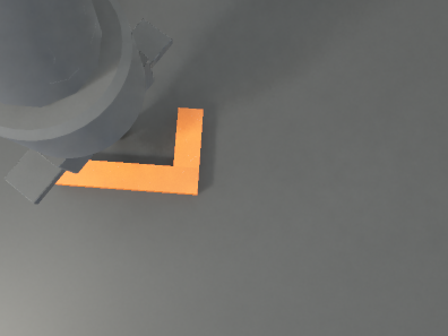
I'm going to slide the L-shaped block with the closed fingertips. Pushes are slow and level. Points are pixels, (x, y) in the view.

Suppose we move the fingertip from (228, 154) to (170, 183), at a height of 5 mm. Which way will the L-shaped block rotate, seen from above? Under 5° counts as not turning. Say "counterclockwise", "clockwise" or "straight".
clockwise
